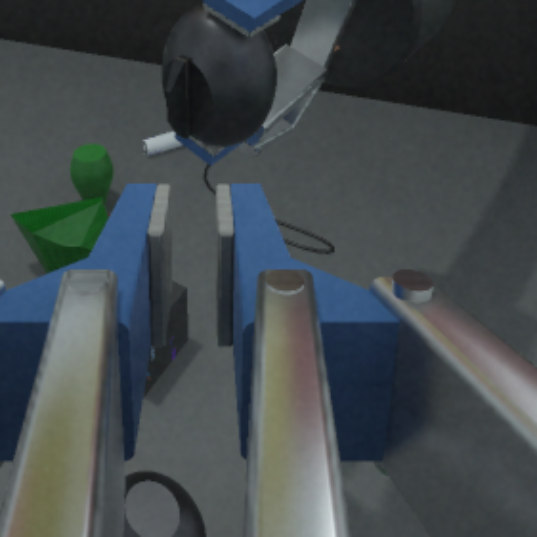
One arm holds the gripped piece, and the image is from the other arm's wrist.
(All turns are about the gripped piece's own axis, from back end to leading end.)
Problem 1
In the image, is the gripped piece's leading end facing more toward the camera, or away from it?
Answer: toward
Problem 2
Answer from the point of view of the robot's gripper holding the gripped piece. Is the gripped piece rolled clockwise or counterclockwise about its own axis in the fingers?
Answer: clockwise
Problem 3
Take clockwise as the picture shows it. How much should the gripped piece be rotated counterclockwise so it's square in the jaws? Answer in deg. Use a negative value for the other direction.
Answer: -15
